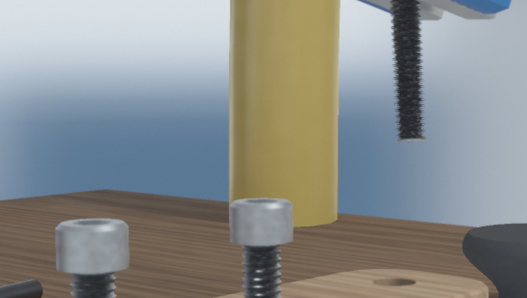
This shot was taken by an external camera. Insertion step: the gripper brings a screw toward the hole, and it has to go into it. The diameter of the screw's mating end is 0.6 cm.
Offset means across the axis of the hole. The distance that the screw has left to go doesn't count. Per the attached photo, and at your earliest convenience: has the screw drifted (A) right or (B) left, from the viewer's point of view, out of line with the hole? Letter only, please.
A
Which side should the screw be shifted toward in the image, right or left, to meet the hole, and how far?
Left, 3.0 mm
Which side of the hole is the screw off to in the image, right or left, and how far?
Right, 3.0 mm
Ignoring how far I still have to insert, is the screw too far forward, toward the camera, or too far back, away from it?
It's too far back.
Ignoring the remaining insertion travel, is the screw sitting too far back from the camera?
Yes.
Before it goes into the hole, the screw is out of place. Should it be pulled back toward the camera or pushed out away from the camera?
Pulled back
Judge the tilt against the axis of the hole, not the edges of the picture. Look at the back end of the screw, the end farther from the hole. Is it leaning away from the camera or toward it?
Away
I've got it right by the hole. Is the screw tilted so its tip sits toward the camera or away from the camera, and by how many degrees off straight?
Tip toward the camera, 5°
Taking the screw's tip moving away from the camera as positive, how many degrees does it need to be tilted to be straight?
5°
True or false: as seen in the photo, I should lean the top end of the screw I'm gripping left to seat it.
False
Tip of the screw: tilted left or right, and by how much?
Right by 2°
